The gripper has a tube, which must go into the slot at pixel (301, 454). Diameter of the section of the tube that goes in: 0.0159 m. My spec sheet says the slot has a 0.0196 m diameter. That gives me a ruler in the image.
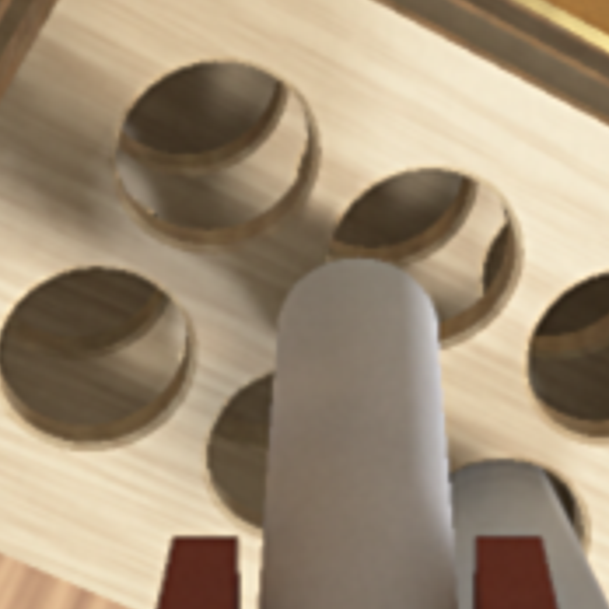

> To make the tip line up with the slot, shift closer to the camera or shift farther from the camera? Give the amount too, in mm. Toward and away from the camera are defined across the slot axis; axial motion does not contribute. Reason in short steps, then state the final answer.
Tip at (357, 327), slot at (301, 454)
Gap along the axis ≈ 4.5 mm
Pushed straight in, it lands at (349, 308)
Its miss has a component of 120.6 px closer to the camera
Scale that way ≈ 8.65 px/mm
Offset = 120.6 / 8.65 = 13.9 mm
So: 13.9 mm farther

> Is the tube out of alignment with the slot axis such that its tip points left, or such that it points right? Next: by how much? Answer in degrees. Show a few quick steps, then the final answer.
Tip at (357, 327)
50 mm back along its center line: (357, 589)
If it were straight, that would be at (463, 594)
The difference has a component of 98.6 px left
At about 12.44 px/mm, that's 98.6 / 12.44 = 7.9 mm
Its tail end leans asin(7.9 / 50) = 9° that way, so its tip points right
So: 9° right

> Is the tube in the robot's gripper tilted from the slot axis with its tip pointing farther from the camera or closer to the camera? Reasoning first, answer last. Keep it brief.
Tip at (357, 327)
50 mm back along its center line: (357, 589)
If it were straight, that would be at (463, 594)
The difference has a component of 36.0 px closer to the camera
At about 10.6 px/mm, that's 36.0 / 10.6 = 3.4 mm
Its tail end leans asin(3.4 / 50) = 4° that way, so its tip points farther from the camera
So: farther

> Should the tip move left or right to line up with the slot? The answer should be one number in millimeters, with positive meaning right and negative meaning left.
-9.7

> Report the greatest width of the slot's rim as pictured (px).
189

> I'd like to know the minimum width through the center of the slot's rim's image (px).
165

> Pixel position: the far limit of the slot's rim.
(329, 531)

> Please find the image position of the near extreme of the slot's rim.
(272, 375)

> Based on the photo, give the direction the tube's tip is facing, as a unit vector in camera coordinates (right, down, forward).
[0.00, -0.31, 0.95]

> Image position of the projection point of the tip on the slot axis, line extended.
(308, 475)
